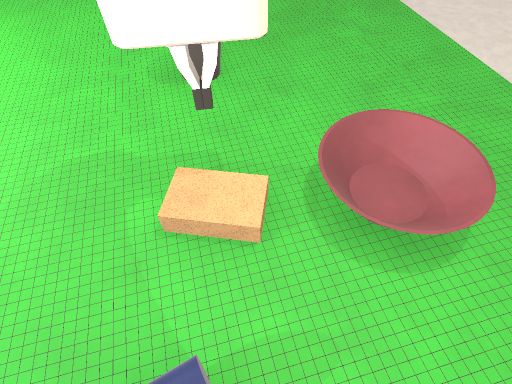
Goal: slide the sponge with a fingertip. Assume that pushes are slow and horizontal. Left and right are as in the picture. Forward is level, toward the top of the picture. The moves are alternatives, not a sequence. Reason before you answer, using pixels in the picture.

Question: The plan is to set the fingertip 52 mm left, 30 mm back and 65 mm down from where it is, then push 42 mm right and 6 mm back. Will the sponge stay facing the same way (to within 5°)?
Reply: Center of mass: (217, 203)
Path: (159, 175) to (199, 180)
Looking along the push, its line passes 23 mm left of the center of mass.
Pushing on the left turns it clockwise.
Answer: No.

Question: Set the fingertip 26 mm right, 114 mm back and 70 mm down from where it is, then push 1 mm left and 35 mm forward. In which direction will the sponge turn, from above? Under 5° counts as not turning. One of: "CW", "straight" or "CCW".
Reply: Center of mass: (217, 203)
Path: (233, 252) to (234, 218)
Looking along the push, its line passes 17 mm right of the center of mass.
Pushing on the right turns it counterclockwise.
Answer: CCW

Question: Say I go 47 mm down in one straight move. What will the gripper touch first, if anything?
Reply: Path of the gripper's tip: (204, 103) to (210, 141)
Height above the table: 82 mm to 36 mm
Nothing is in the way.
Answer: Nothing

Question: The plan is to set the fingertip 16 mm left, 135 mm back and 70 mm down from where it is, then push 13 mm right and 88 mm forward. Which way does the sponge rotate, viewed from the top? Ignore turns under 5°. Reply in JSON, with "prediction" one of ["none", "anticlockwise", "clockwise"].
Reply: Center of mass: (217, 203)
Path: (180, 275) to (206, 191)
Looking along the push, its line passes 14 mm left of the center of mass.
Pushing on the left turns it clockwise.
Answer: {"prediction": "clockwise"}

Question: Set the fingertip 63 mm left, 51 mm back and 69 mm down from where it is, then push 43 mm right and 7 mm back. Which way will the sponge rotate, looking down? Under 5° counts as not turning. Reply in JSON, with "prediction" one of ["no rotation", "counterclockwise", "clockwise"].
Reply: Center of mass: (217, 203)
Path: (145, 194) to (188, 199)
Looking along the push, its line passes 1 mm right of the center of mass.
That leaves almost no lever to turn it.
Answer: {"prediction": "no rotation"}

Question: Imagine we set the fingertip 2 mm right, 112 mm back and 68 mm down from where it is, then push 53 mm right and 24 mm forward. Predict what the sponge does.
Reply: Center of mass: (217, 203)
Path: (205, 249) to (266, 225)
Looking along the push, its line passes 43 mm right of the center of mass.
Pushing on the right turns it counterclockwise.
Answer: It slides, and turns counterclockwise by about 15° (seen from above).

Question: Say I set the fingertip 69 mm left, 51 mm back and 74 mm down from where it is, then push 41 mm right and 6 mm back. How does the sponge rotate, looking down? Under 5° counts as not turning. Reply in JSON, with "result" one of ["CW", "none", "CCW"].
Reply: Center of mass: (217, 203)
Path: (140, 198) to (180, 202)
The line of the push goes through the center of mass.
That leaves almost no lever to turn it.
Answer: {"result": "none"}

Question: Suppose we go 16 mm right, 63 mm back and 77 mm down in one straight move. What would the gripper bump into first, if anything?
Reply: Path of the gripper's tip: (204, 103) to (225, 208)
Height above the table: 82 mm to 5 mm
After 74 mm, a finger hits the sponge at (228, 187).
Answer: The sponge
